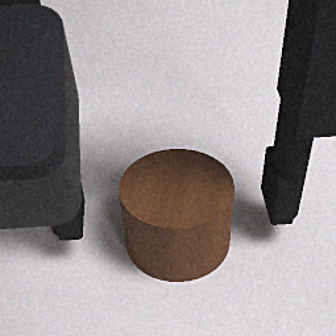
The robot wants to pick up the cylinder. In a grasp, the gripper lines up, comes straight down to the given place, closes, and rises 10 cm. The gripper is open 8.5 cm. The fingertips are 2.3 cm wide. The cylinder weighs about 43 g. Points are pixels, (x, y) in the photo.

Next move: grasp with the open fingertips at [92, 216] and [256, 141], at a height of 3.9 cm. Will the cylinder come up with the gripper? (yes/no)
no
